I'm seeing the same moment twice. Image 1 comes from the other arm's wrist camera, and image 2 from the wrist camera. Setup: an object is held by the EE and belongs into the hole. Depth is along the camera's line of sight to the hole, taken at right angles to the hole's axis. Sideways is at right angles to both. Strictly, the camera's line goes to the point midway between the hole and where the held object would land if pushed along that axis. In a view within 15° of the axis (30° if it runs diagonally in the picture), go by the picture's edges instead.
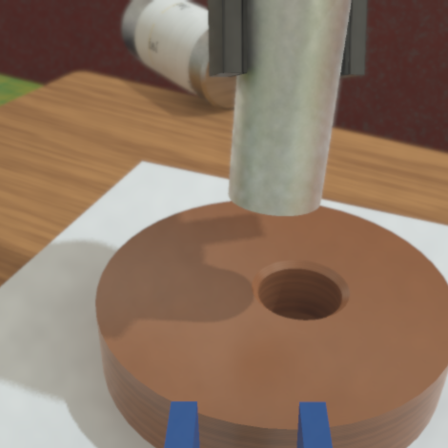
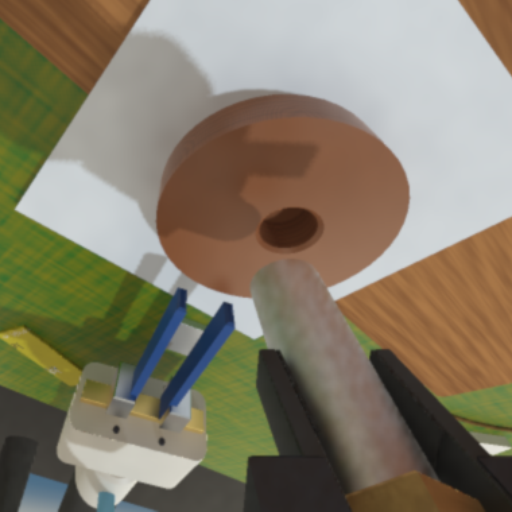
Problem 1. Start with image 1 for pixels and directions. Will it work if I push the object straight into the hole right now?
Not yet. Tilt the object's tail end 8° nearer to the camera, pivoting on its leading end. Move the object 10.3 mm to the right and 1.4 mm further from the camera. Then push it straight in.
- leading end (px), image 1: (274, 197)
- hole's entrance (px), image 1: (300, 288)
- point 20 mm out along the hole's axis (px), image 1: (306, 234)
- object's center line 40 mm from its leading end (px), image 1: (291, 48)
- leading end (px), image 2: (284, 284)
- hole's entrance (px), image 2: (289, 231)
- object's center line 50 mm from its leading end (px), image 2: (351, 438)
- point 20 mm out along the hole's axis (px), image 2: (300, 265)
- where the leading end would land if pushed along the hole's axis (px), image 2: (268, 226)
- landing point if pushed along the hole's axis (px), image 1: (267, 287)
